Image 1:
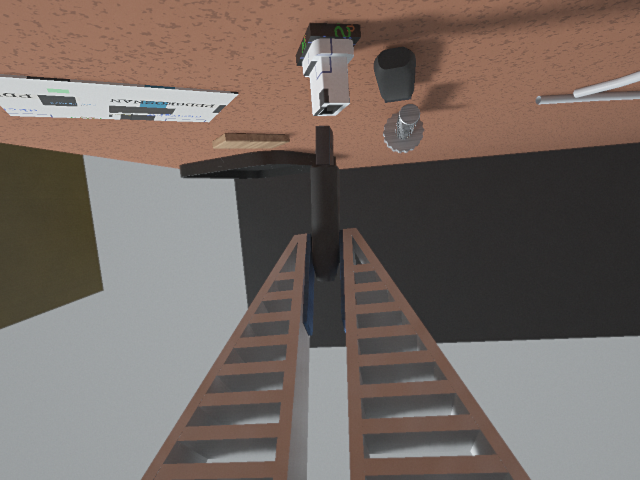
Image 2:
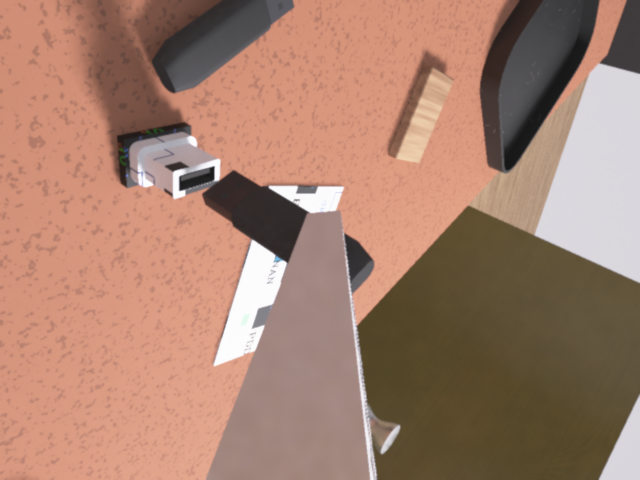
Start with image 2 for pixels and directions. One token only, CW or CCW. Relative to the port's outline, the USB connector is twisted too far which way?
CCW
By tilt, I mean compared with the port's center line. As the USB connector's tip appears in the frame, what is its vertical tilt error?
Tip tilted up
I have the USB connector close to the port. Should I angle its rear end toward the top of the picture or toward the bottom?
Top
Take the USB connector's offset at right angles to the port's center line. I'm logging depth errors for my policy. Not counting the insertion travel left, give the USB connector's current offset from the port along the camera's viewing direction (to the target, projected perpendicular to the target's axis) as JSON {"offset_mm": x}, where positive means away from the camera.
{"offset_mm": 3.6}
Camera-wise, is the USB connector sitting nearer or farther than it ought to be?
farther
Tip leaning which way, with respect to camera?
Toward the camera.
